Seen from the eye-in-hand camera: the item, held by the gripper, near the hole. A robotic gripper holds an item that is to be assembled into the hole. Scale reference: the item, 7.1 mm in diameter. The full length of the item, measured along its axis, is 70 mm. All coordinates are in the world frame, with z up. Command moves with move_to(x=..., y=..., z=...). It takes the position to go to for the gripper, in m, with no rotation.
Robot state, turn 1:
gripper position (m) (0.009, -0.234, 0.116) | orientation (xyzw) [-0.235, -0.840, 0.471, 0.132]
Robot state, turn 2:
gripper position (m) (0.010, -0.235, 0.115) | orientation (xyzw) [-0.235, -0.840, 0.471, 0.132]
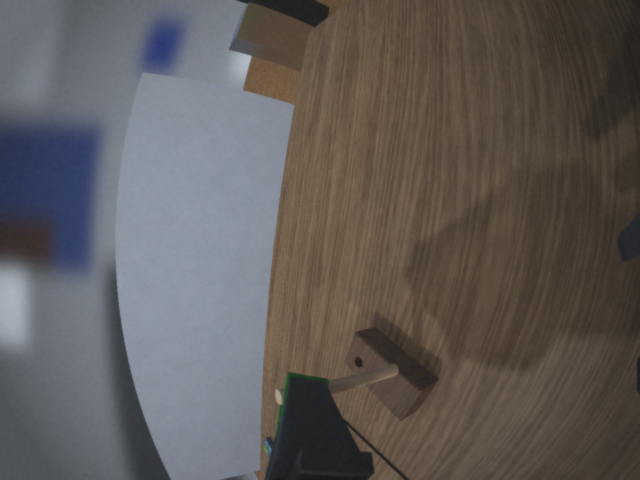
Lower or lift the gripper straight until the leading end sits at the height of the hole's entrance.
move_to(x=0.010, y=-0.235, z=0.115)
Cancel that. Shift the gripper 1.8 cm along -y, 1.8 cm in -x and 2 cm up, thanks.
move_to(x=-0.008, y=-0.253, z=0.135)
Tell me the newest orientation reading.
[-0.235, -0.840, 0.471, 0.132]
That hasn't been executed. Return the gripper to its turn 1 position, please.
move_to(x=0.009, y=-0.234, z=0.116)
